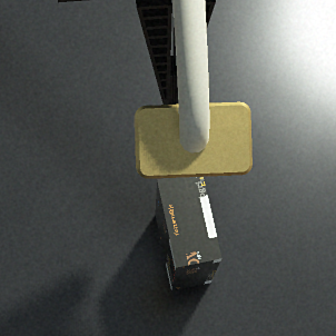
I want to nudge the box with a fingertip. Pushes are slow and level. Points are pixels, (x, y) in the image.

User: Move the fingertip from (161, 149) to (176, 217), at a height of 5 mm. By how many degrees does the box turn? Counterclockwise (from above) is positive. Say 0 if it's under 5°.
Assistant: 0

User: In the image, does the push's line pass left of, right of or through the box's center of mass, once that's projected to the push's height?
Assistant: Through it

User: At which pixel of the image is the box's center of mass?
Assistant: (185, 234)

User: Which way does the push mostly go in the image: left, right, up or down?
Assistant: down
